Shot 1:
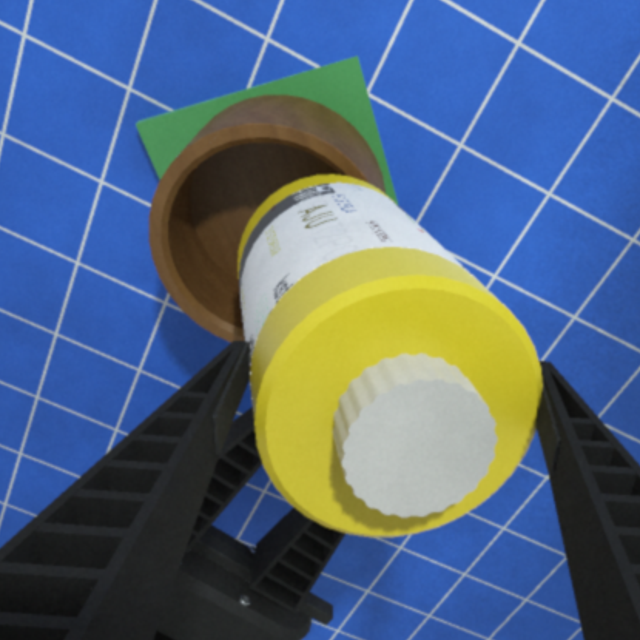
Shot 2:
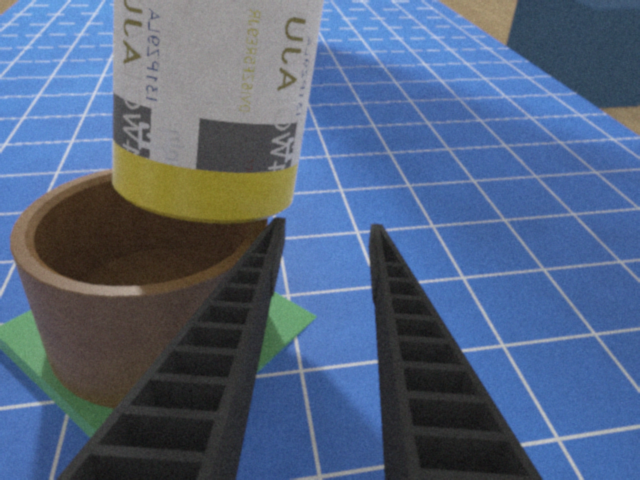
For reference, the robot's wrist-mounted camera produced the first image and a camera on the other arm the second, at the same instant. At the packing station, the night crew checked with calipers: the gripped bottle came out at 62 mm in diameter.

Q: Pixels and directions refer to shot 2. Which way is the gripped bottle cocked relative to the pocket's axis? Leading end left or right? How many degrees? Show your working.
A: Leading end at [206, 191]
50 mm back along its center line: [218, 43]
If it were straight, that would be at [196, 45]
The difference has a component of 24.1 px right
At about 3.29 px/mm, that's 24.1 / 3.29 = 7.3 mm
Its tail end leans asin(7.3 / 50) = 8° that way, so its leading end points left
Final answer: 8 degrees left
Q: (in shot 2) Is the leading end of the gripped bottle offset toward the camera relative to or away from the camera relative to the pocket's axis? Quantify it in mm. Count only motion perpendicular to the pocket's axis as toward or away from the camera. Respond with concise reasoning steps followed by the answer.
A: Shot 2: leading end at [206, 191], pocket at [147, 216]
Shot 1: leading end at [328, 265], pocket at [269, 247]
Let g be the gap along the axis, d the offset away from shot 2's camera, and s the offset to the right in shot 2
s ≈ 20.9 mm
In shot 2 it looks 6.6 mm out along the axis: 0.85 g + 0.52 d - 0.03 s = 6.6
In shot 1 it looks -1.0 mm out along the axis: 0.38 g - 0.92 d = -1.0
Solving: g = 6.3 mm, d = 3.7 mm
Final answer: 3.7 mm away
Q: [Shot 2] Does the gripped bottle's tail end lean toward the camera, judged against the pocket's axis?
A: No
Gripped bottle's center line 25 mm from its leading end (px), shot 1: [339, 287]
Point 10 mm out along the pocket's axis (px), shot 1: [265, 258]
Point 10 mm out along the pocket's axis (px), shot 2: [143, 191]
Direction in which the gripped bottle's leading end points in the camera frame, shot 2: [-0.17, 0.91, 0.39]
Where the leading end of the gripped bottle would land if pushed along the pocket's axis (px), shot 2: [207, 206]
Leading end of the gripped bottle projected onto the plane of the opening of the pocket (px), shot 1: [329, 258]
